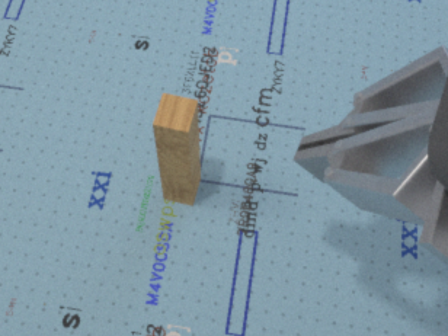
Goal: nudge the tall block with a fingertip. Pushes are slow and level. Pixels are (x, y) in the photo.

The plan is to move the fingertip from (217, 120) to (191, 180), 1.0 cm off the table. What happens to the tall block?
It slides, and turns clockwise by about 45° (seen from above).
